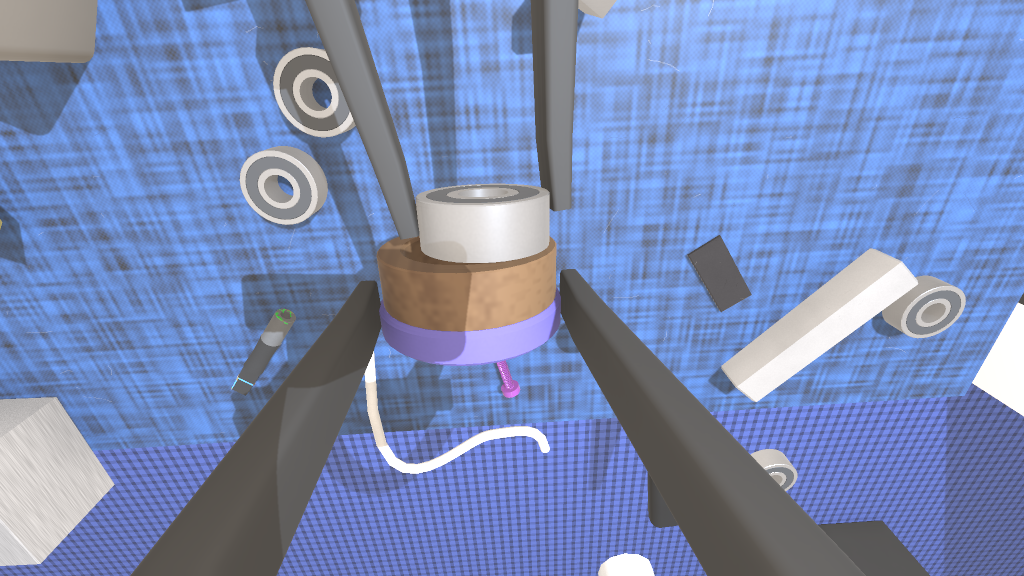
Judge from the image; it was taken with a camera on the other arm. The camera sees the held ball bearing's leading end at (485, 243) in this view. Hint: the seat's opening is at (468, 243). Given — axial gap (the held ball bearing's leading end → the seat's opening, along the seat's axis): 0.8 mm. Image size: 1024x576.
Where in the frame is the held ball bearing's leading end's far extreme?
(483, 228)
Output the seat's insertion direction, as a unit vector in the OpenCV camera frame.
[0.03, 0.93, 0.37]
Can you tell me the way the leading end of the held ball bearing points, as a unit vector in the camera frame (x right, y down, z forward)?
[0.03, 0.93, 0.37]
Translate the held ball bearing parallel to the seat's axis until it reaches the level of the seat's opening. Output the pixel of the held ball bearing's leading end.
(485, 246)
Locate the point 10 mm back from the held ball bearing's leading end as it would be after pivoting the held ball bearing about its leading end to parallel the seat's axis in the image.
(483, 206)
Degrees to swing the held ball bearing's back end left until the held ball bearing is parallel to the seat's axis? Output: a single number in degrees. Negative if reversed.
0
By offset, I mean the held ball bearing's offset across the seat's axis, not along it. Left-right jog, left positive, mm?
4.8 mm
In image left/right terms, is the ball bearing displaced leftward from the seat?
No
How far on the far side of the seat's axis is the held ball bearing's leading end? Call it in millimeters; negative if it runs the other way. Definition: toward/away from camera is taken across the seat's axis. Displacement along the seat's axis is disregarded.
-3.0
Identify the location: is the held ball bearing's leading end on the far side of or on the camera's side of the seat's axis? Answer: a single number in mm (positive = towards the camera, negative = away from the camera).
3.0
